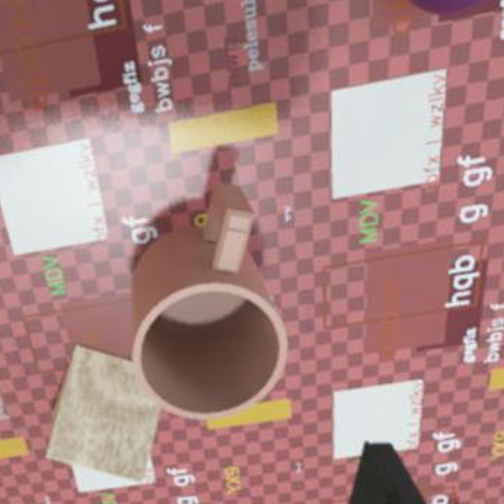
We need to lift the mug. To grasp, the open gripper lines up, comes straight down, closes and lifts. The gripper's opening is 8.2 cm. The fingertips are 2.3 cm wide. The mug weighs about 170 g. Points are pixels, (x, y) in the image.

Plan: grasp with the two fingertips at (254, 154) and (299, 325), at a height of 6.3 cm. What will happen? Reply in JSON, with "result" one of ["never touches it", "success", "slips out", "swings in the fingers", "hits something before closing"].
{"result": "hits something before closing"}
